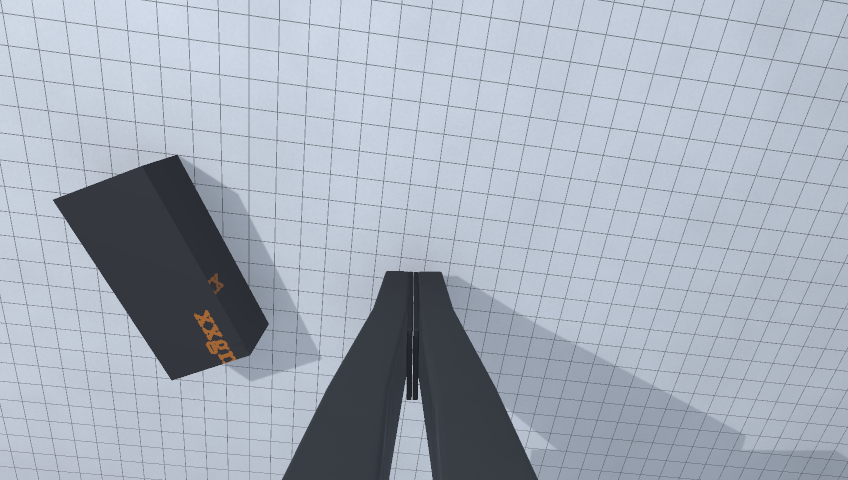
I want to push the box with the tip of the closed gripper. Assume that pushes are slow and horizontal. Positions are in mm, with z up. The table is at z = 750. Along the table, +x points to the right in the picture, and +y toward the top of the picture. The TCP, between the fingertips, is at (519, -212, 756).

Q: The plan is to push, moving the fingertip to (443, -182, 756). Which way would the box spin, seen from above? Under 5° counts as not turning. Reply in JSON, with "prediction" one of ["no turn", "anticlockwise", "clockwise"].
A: {"prediction": "anticlockwise"}

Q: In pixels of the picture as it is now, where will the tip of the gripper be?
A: (179, 219)

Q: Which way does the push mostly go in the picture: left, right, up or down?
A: left

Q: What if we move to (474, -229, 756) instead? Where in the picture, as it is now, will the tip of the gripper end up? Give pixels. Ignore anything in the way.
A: (290, 342)

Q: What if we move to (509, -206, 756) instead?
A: (384, 285)
